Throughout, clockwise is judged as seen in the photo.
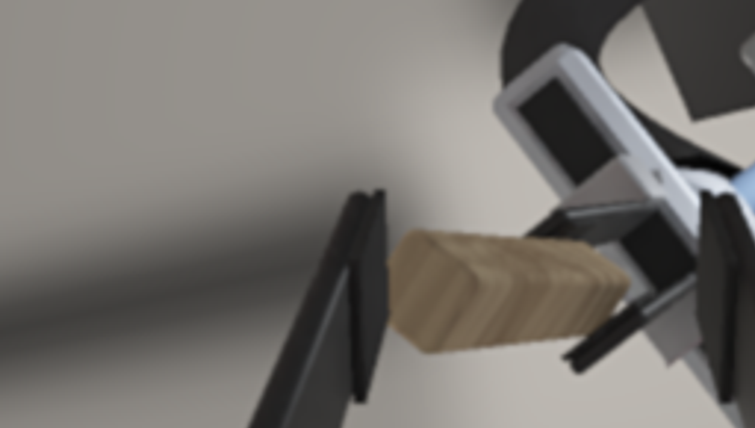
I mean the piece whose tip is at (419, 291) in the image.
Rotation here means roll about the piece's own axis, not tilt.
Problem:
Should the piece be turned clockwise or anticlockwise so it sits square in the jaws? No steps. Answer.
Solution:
clockwise
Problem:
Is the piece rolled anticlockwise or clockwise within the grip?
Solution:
anticlockwise
